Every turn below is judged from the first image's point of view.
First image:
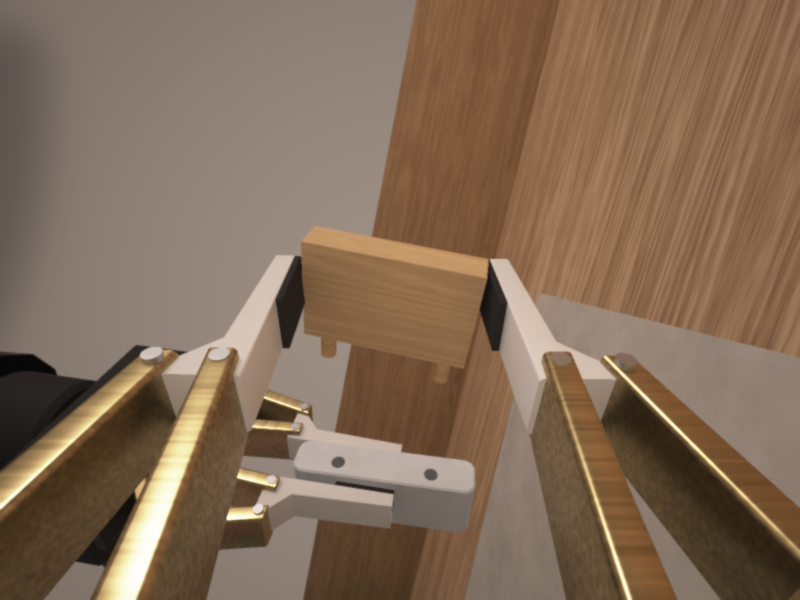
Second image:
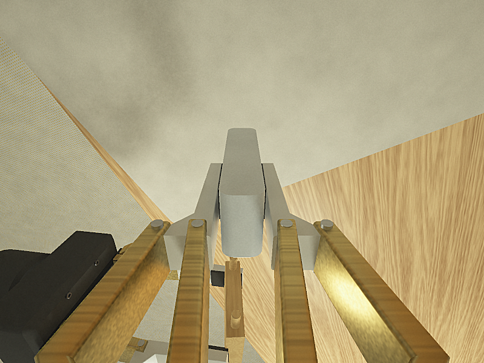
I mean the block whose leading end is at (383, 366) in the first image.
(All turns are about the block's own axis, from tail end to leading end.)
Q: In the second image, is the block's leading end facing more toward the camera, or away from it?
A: toward
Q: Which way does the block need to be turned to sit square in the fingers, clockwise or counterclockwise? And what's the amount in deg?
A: 12° counterclockwise
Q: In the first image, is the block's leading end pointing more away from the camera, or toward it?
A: away
